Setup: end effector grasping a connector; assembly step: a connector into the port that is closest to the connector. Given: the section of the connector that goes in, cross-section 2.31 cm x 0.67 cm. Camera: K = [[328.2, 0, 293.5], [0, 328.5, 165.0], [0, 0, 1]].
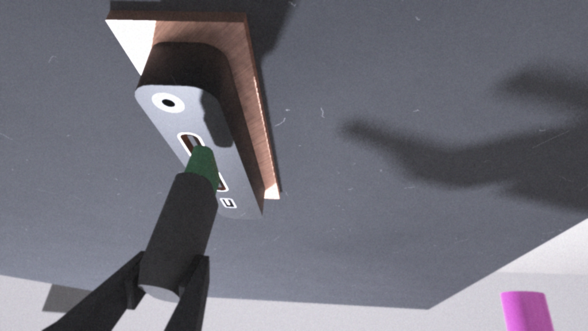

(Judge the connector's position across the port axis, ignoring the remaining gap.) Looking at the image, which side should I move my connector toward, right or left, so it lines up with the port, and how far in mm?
Left, 5 mm
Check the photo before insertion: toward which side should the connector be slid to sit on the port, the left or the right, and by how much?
The left, 5 mm
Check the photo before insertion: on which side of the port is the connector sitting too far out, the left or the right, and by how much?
The right, 5 mm
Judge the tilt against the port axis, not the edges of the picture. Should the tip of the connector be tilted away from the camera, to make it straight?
No
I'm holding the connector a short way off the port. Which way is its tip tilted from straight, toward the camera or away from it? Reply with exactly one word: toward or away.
away
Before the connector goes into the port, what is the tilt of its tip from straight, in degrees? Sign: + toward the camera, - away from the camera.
-5°
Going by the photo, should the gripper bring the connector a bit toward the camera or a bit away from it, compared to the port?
A bit away from the camera, 9 mm.
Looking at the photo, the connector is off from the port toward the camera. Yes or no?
Yes
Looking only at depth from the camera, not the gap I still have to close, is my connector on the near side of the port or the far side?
It's on the near side.
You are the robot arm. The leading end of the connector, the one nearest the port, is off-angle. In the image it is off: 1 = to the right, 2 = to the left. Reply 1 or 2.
1
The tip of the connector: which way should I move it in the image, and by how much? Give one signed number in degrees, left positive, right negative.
6°
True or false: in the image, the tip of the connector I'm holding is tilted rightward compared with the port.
True
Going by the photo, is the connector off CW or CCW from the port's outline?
It's off 4° CW.
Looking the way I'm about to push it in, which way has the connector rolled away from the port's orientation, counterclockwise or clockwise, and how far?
Clockwise, 4°.
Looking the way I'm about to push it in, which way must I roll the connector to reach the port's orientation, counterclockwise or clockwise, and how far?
Counterclockwise, 4°.
